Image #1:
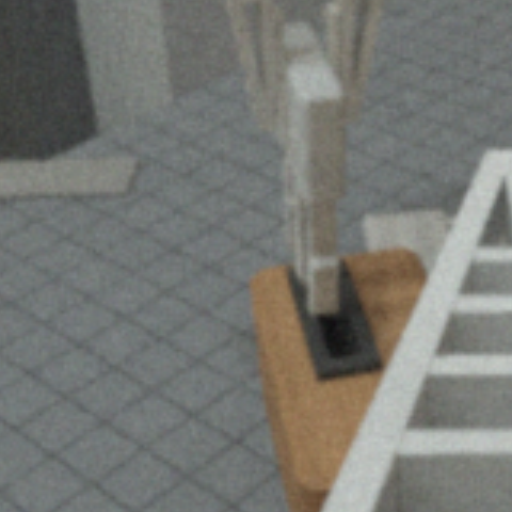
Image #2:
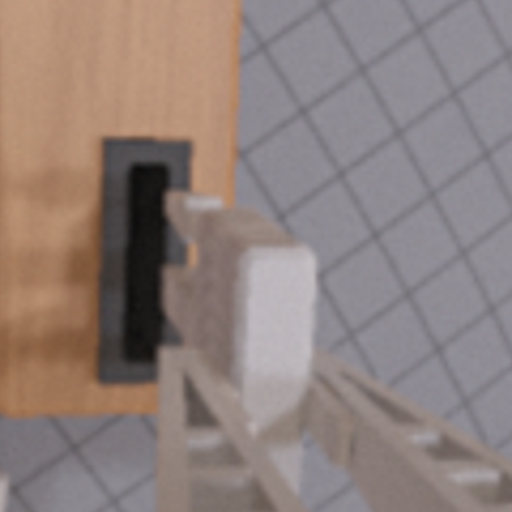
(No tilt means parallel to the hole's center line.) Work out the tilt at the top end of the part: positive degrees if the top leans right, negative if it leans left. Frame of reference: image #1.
+3°

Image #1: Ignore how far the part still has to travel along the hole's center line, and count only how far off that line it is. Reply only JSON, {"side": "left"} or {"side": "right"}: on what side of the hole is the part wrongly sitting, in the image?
{"side": "left"}
